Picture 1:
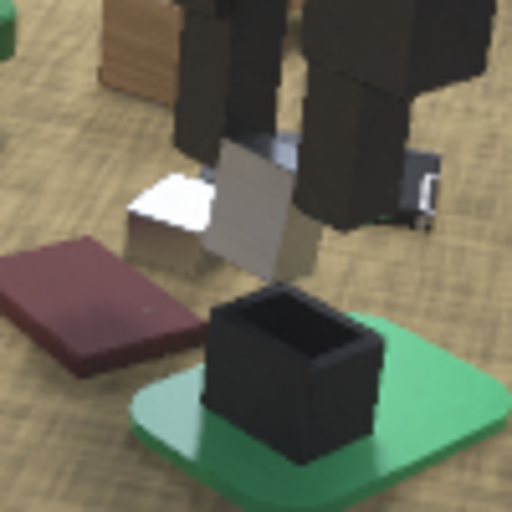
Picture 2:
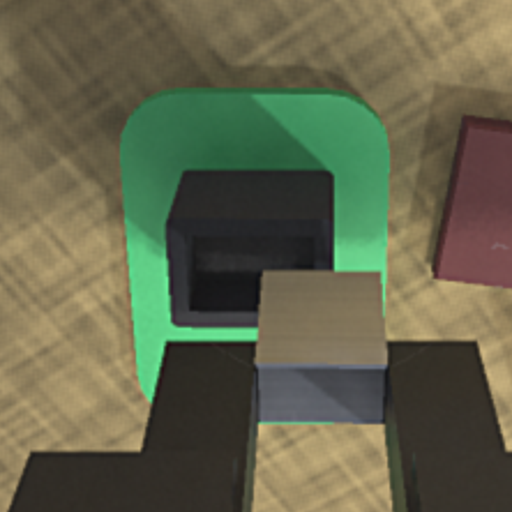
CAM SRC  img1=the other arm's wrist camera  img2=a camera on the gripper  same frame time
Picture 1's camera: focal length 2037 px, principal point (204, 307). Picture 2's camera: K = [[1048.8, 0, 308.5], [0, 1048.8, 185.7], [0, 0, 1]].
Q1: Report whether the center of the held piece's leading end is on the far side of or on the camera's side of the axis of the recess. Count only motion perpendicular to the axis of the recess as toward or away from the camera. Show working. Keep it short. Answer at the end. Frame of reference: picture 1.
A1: Picture 1: leading end at (256, 262), recess at (298, 324)
Picture 2: leading end at (321, 298), recess at (250, 274)
Let g be the gap along the axis, d the offset away from picture 1's camera, and s the offset to the right in picture 1
s ≈ -8.3 mm
In picture 1 it looks 9.5 mm out along the axis: 0.88 g + 0.48 d + 0.01 s = 9.5
In picture 2 it looks 10.8 mm across the axis (right is positive): 0.77 d - 0.64 s = 10.8
Solving: g = 7.0 mm, d = 7.1 mm
Final answer: Far side

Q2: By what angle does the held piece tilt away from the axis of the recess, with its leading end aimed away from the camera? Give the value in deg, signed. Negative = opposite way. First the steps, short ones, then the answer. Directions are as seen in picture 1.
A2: If it were straight, the held piece would be seen about 63° from end-on
It's seen about 70° from end-on
Its rear end leans 70 - 63 = 7° away from the camera, so its leading end points towards the camera
Final answer: -7

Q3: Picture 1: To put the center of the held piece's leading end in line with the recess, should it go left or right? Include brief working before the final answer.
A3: Leading end at (256, 262), recess at (298, 324)
Gap along the axis ≈ 7.0 mm
Pushed straight in, it lands at (252, 298)
Its miss has a component of 48.4 px left
Scale that way ≈ 5.83 px/mm
Offset = 48.4 / 5.83 = 8.3 mm
Final answer: Right

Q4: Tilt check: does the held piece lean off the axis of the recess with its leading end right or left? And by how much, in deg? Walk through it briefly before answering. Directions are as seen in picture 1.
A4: Leading end at (256, 262)
20 mm back along its center line: (280, 153)
If it were straight, that would be at (268, 156)
The difference has a component of 11.7 px right
At about 5.97 px/mm, that's 11.7 / 5.97 = 2.0 mm
Its rear end leans asin(2.0 / 20) = 6° that way, so its leading end points left
Final answer: Left, 6°
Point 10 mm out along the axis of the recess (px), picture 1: (304, 272)
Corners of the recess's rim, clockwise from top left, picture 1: (230, 311), (284, 290), (366, 336), (312, 359)
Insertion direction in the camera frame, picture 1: [-0.09, 0.87, 0.48]
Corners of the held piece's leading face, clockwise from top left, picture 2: (265, 270), (378, 271), (376, 324), (267, 323)
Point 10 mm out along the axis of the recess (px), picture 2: (245, 308)
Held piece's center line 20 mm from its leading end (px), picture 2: (321, 394)
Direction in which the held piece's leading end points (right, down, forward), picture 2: [0.02, -0.54, 0.84]
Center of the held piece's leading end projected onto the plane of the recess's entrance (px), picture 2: (322, 275)

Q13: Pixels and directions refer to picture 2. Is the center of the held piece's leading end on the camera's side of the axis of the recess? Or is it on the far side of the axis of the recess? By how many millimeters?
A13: Camera's side, 1.0 mm
